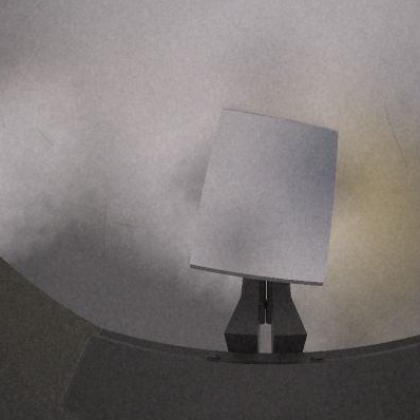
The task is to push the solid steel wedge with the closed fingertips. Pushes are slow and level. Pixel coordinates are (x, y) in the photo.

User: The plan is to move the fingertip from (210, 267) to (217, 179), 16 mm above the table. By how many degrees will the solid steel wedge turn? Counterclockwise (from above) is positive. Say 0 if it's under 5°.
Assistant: -56

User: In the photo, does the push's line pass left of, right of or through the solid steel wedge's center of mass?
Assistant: Left of it

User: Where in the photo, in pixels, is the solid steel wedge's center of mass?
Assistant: (266, 200)

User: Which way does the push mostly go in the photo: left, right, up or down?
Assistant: up
